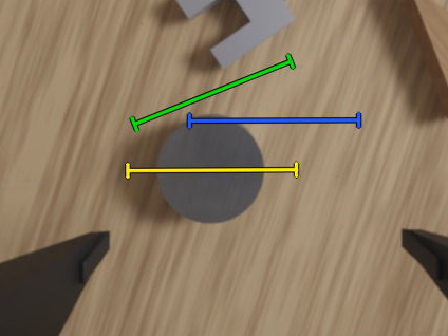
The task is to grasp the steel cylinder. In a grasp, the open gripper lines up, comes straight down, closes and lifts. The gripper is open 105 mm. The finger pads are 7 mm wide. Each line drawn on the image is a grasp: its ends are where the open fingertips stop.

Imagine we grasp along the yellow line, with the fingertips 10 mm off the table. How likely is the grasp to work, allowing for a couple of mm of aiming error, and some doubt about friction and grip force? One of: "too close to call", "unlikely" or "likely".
likely
